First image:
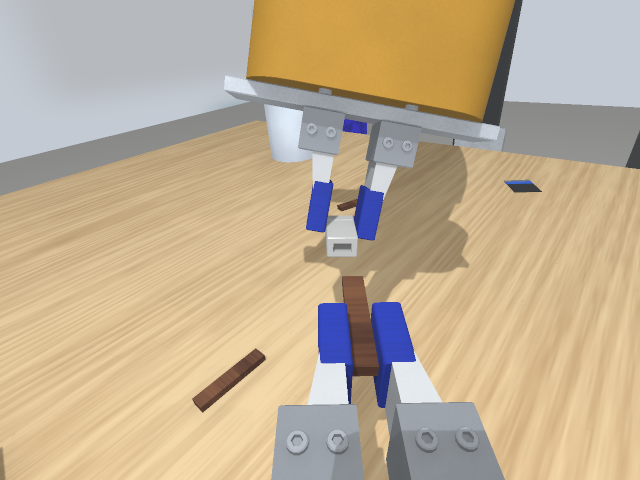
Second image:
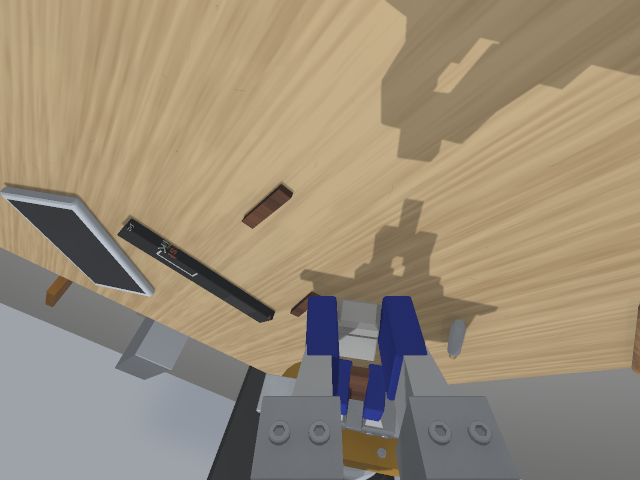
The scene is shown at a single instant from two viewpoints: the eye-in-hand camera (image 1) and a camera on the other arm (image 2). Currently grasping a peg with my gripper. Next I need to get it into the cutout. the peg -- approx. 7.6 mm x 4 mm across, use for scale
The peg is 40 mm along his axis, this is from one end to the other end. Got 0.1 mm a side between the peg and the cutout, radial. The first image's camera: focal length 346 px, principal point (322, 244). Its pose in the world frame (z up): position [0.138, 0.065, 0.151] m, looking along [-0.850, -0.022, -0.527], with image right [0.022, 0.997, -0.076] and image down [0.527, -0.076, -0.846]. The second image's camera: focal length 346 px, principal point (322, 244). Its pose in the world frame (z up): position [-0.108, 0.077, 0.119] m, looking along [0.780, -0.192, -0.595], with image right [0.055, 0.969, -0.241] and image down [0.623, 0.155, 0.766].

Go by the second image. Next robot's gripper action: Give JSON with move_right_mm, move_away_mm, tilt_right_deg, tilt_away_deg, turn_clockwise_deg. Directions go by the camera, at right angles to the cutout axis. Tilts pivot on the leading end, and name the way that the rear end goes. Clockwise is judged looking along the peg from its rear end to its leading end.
{"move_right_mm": -2.1, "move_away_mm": 0.0, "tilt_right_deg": 0, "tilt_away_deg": -4, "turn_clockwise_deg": 1}
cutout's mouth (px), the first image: (342, 247)
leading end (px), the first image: (352, 280)
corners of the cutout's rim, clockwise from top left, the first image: (333, 243), (351, 243), (351, 251), (333, 252)
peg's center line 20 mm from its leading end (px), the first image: (357, 319)
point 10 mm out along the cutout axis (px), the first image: (344, 260)
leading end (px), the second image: (359, 371)
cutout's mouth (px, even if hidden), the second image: (356, 345)
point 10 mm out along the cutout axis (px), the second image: (355, 357)
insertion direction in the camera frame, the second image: [-0.04, -0.65, -0.76]
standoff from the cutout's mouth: 24.0 mm
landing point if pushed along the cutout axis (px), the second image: (362, 346)
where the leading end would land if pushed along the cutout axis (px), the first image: (347, 247)

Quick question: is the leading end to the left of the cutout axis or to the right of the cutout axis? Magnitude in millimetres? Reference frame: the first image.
2.0 mm right

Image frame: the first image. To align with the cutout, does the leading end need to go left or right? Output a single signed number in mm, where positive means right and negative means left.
-2.0
